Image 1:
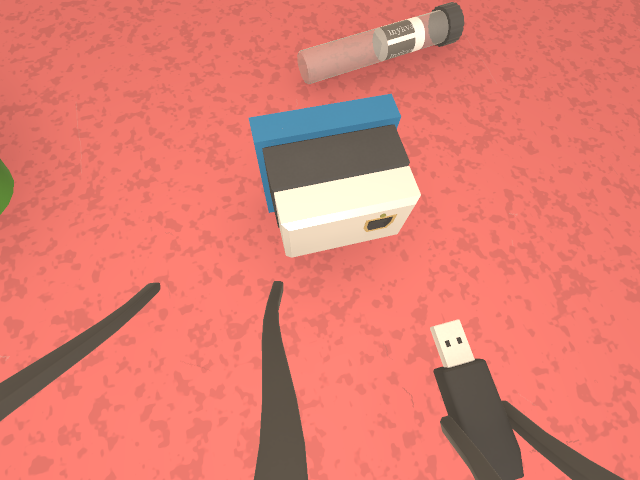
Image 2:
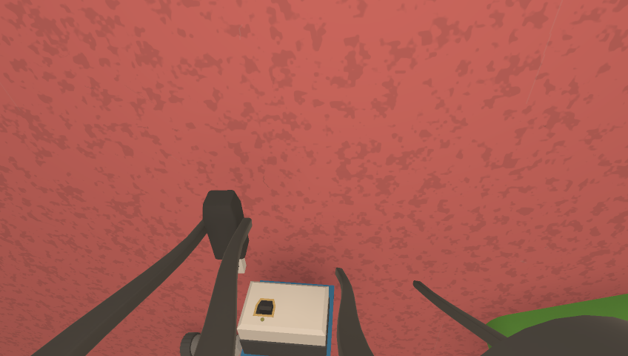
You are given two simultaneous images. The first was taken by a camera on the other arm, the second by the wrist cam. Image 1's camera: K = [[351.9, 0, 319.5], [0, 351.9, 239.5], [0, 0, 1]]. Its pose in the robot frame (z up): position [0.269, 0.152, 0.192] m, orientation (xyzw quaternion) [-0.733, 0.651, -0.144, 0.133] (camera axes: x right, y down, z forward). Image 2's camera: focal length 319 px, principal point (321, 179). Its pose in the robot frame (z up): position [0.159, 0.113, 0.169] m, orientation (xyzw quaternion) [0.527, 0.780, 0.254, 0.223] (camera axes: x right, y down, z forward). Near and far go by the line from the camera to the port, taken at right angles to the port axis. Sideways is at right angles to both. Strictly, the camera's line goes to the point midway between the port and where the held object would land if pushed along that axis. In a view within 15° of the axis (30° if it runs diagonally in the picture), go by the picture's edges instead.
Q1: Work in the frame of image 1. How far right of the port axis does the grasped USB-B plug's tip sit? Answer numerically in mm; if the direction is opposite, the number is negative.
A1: 8.3
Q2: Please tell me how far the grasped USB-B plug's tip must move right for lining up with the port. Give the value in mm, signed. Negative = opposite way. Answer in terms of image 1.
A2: -8.3
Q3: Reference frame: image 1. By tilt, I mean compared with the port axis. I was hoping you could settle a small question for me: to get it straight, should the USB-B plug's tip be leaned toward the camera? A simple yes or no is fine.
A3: No
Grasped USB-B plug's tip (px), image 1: (442, 323)
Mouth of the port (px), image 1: (378, 223)
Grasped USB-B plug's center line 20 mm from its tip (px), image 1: (468, 392)
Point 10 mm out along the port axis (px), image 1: (388, 250)
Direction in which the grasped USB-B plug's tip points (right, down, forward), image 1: [-0.25, -0.91, 0.32]
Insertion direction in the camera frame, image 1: [-0.24, -0.90, 0.36]
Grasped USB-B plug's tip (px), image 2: (237, 267)
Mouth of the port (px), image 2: (265, 307)
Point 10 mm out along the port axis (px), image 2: (263, 297)
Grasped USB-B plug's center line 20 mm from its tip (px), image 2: (229, 236)
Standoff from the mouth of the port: 37.1 mm
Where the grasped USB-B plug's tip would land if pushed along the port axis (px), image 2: (249, 309)
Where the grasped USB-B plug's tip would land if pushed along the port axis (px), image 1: (402, 216)
